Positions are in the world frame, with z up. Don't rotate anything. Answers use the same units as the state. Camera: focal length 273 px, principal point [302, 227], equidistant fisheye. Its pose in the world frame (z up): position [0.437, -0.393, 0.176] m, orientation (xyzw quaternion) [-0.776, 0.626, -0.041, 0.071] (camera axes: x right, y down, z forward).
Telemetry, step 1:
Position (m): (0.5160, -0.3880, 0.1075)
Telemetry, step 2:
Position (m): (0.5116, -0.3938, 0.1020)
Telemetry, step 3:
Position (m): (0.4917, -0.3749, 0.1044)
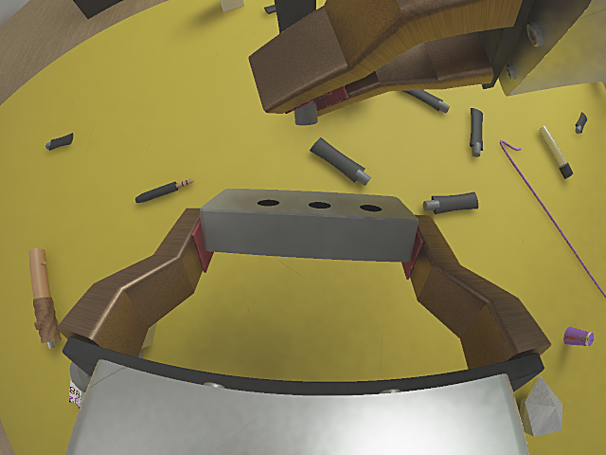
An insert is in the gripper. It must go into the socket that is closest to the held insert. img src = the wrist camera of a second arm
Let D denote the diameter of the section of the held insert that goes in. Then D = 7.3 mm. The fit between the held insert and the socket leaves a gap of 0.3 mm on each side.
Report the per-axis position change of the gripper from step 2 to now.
(-0.0199, 0.0189, 0.0024)
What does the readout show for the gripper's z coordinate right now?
0.1044
